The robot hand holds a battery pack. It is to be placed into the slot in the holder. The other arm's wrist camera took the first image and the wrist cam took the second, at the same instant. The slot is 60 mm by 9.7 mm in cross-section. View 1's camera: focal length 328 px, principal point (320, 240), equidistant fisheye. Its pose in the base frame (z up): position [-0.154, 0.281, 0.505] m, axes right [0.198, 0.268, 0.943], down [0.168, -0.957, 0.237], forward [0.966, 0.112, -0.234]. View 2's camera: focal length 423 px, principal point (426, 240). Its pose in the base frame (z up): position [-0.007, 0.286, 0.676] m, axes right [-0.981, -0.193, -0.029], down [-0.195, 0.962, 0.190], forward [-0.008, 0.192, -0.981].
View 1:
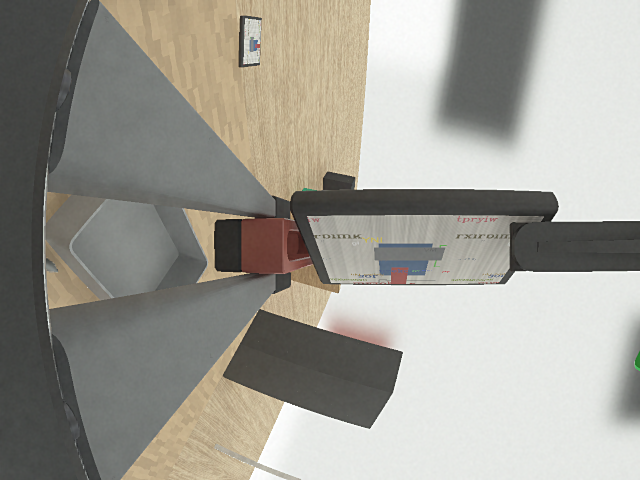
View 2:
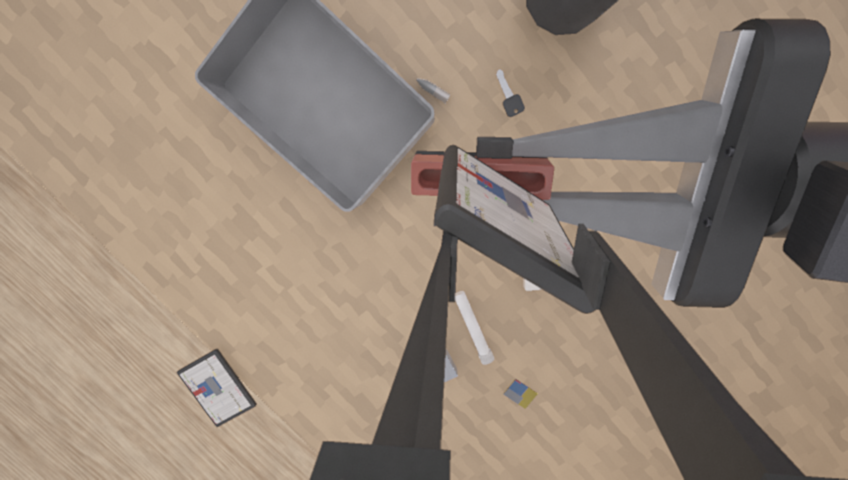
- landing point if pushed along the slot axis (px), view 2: (498, 180)
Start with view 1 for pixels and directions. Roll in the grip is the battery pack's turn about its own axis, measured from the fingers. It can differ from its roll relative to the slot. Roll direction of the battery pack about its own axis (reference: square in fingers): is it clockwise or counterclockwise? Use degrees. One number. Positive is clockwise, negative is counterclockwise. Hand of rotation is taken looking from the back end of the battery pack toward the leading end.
31
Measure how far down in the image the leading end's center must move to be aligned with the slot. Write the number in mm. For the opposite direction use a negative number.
0
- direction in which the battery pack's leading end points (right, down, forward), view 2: [0.07, -0.42, 0.91]
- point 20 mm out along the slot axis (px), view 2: (483, 194)
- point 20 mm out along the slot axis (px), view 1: (360, 244)
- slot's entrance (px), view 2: (481, 180)
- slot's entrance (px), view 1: (309, 244)
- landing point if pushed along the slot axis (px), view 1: (304, 245)
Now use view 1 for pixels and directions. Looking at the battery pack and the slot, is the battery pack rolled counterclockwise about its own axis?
no
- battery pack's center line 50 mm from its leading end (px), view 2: (509, 221)
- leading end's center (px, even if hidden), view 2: (498, 181)
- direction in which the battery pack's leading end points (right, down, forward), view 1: [-0.98, 0.00, 0.20]
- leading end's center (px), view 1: (309, 245)
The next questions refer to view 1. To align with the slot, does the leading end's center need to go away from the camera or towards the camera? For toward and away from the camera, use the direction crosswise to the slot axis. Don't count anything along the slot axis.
away
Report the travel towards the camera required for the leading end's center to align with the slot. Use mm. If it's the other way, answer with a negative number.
-8
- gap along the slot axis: 2 mm
